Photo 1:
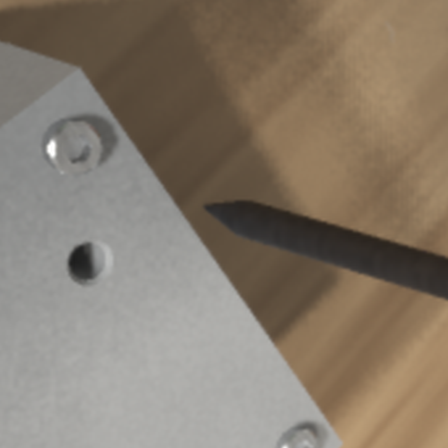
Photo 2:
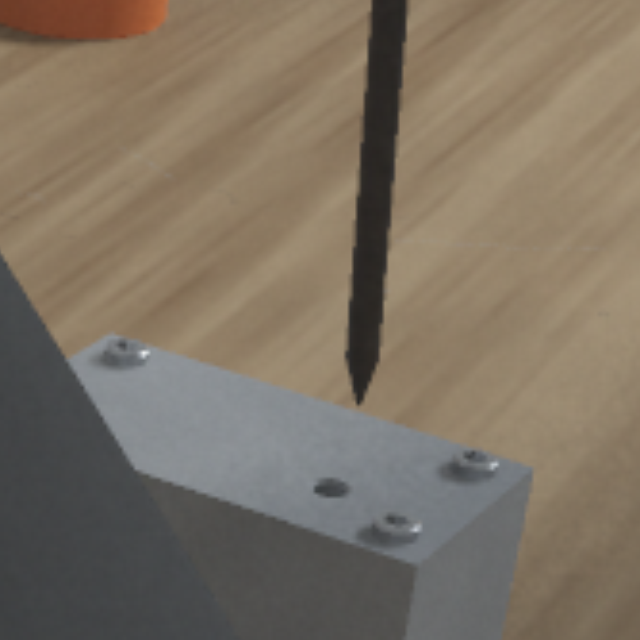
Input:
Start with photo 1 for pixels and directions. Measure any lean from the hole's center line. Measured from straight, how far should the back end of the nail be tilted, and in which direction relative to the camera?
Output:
4°, toward the camera
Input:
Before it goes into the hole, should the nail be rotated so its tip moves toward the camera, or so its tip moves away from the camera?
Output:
It should be rotated so its tip moves away from the camera.
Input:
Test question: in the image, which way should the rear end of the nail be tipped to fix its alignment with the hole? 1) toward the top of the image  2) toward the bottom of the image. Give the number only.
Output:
2
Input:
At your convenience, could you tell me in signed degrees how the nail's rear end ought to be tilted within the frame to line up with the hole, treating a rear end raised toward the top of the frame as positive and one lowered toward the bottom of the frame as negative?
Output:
-4°
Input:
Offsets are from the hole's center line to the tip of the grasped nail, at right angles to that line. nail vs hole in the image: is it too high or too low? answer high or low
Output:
high
